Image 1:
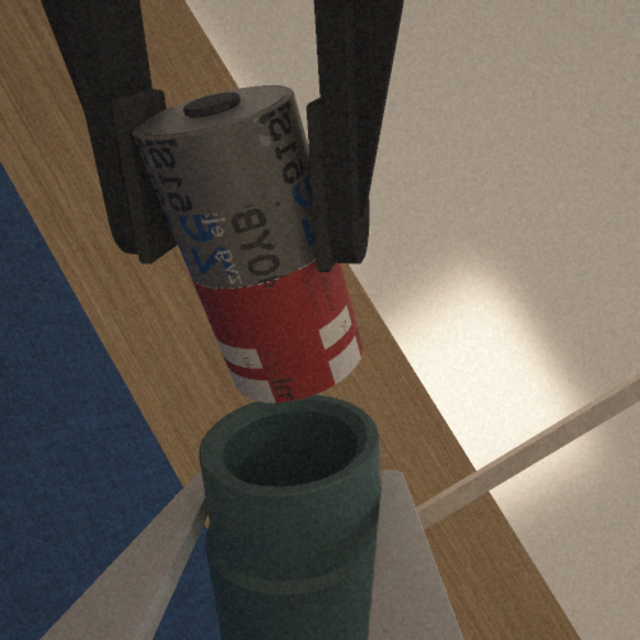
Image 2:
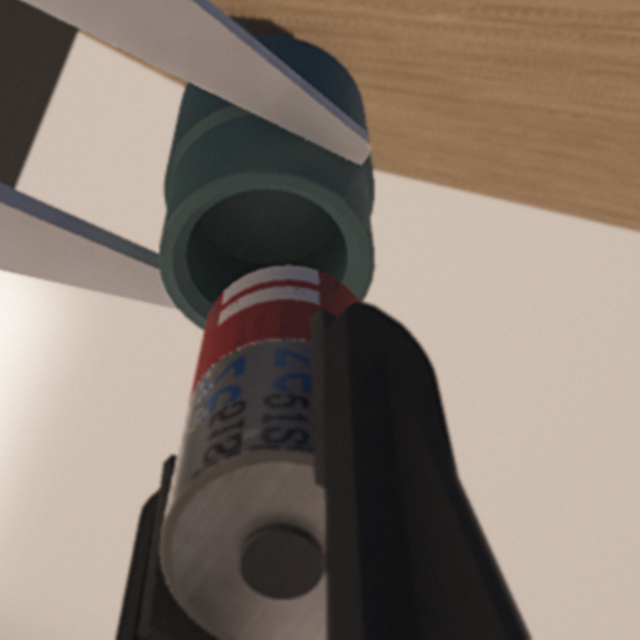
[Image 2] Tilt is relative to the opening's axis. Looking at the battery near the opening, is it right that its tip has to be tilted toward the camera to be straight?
Yes
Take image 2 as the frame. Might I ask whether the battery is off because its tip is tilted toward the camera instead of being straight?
No
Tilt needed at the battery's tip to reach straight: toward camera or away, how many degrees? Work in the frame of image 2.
Toward, 13°
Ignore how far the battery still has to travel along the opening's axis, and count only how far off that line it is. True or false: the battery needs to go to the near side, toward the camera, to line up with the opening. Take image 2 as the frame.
True
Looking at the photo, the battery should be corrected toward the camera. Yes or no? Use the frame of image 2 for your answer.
Yes
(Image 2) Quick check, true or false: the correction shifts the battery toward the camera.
True
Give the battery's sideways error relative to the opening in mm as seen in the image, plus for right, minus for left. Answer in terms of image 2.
+3.7 mm
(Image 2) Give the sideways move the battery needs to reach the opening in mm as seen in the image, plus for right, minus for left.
-3.7 mm
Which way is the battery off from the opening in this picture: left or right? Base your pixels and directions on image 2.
right
